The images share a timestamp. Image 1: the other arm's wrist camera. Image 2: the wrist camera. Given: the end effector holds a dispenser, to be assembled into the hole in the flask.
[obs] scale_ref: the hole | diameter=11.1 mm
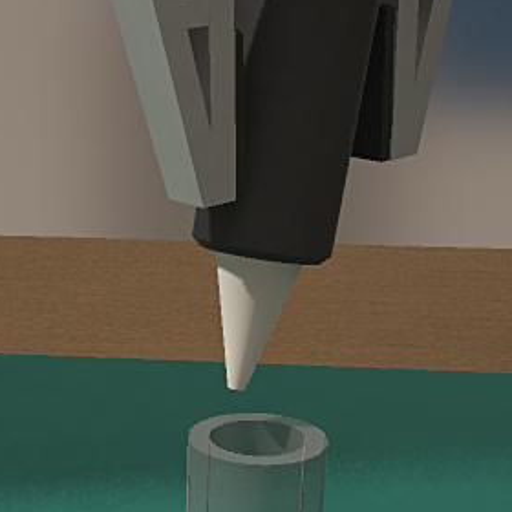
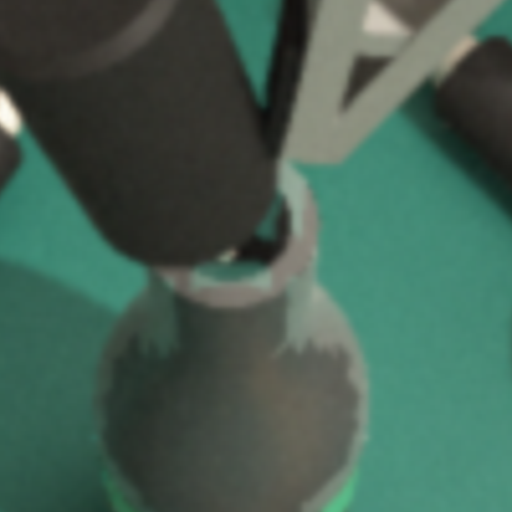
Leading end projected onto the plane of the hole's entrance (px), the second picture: [222, 270]
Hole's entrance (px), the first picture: [257, 437]
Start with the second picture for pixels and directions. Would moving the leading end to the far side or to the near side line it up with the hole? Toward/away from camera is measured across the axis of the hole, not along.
Far side
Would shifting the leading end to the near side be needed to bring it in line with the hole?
No
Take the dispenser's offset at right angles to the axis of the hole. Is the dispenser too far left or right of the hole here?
left
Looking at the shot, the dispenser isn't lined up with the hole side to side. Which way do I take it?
Right
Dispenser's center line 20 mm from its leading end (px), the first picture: [266, 216]
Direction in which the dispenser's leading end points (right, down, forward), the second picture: [0.36, 0.43, 0.83]
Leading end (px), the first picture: [236, 388]
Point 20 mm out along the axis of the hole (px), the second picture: [228, 126]
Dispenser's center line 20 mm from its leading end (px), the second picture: [171, 157]
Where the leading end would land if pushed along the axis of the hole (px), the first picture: [235, 424]
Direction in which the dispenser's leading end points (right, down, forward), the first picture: [-0.14, 0.96, 0.25]
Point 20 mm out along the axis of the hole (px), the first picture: [265, 267]
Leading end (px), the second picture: [222, 251]
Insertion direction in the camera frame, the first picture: [0.00, 0.93, 0.37]
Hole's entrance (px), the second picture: [230, 223]
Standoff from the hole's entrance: 5 mm
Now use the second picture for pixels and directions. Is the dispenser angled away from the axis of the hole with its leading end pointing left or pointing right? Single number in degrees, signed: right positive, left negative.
11
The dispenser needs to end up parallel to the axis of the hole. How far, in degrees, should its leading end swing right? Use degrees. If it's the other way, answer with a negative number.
-11
